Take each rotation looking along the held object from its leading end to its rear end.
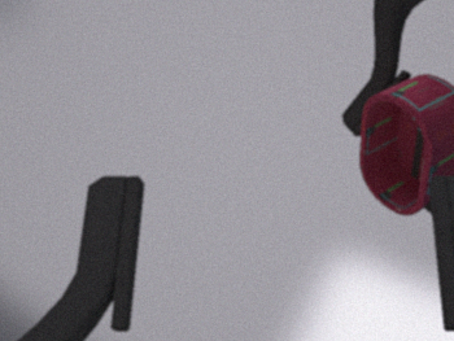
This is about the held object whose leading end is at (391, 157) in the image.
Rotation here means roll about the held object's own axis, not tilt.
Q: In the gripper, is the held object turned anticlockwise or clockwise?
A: Anticlockwise
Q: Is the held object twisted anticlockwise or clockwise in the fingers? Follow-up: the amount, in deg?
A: 17 deg anticlockwise
